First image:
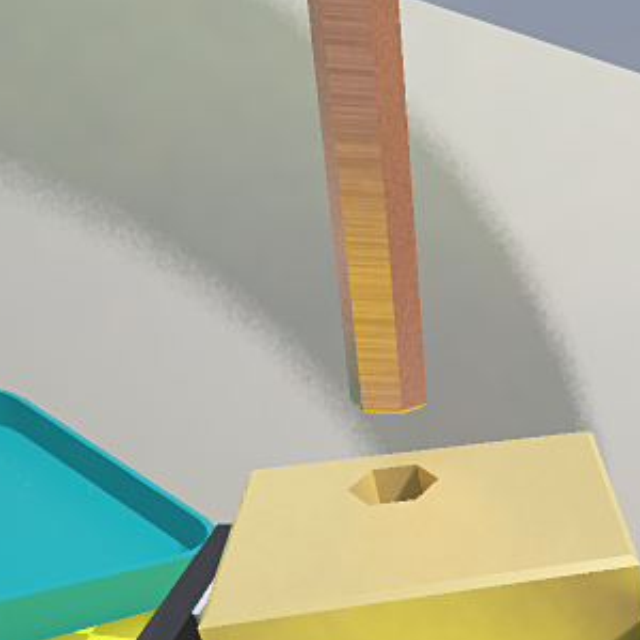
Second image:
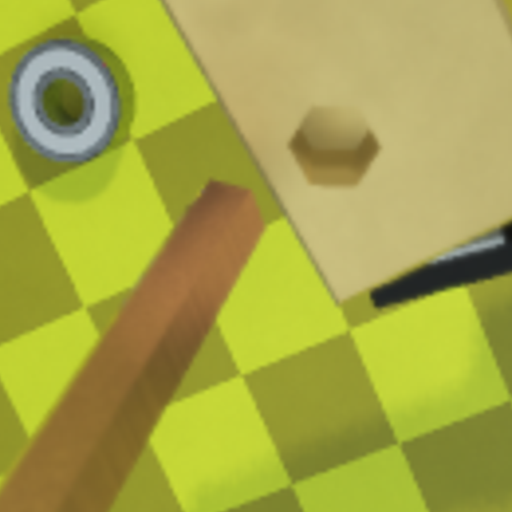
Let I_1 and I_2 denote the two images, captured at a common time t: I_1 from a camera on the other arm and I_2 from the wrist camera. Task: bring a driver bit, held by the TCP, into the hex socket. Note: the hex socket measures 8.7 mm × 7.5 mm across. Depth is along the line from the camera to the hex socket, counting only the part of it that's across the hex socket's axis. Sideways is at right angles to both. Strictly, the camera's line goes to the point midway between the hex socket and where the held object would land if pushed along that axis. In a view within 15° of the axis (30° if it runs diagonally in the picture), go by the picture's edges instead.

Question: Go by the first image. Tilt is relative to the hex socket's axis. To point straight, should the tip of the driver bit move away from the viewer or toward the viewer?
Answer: away
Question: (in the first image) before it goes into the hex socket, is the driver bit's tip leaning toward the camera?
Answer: yes
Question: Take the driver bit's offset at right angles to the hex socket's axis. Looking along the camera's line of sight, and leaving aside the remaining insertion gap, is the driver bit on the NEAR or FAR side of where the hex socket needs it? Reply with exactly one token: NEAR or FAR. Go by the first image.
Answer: FAR
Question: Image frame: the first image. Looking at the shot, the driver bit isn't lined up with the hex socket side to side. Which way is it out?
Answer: Right
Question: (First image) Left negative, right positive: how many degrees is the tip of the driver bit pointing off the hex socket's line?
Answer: -7°
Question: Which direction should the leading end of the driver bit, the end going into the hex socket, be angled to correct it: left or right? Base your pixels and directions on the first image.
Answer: right
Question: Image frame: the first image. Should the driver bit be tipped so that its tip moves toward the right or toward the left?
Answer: Its tip should move toward the right.
